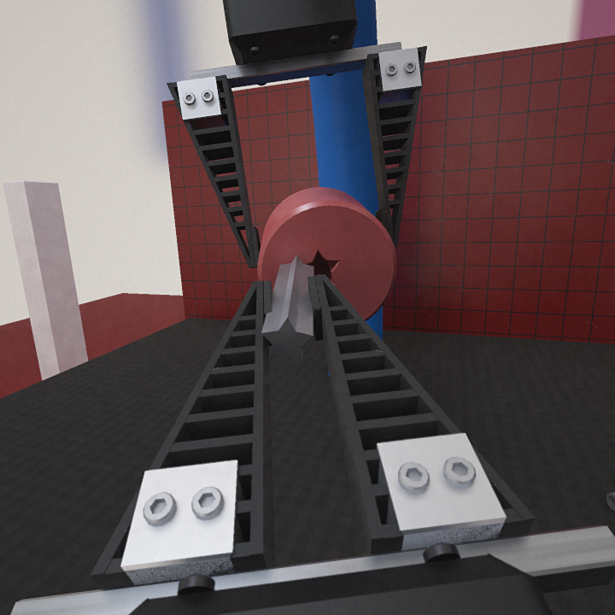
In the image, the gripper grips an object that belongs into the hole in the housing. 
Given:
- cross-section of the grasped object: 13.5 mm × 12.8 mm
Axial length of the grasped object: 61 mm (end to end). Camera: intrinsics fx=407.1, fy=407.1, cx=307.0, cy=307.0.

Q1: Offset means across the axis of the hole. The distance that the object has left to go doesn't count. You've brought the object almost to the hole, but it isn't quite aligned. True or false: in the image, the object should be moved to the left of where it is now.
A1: False
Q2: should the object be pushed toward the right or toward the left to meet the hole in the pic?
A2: toward the right
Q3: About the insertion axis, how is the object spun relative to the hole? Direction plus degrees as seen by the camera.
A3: CW 10.1°
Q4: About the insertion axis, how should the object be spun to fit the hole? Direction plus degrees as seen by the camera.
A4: CCW 10.1°
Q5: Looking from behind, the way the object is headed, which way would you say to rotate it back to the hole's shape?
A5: Counterclockwise.
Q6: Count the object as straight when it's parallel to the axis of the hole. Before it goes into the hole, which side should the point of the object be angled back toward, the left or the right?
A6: It should be angled back toward the left.
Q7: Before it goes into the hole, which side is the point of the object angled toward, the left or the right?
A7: It's angled toward the right.
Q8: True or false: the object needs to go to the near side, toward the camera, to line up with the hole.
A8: False
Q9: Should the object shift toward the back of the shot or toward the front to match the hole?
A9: Toward the back
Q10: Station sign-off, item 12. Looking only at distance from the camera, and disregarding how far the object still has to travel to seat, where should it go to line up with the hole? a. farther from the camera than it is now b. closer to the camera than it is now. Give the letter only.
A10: a
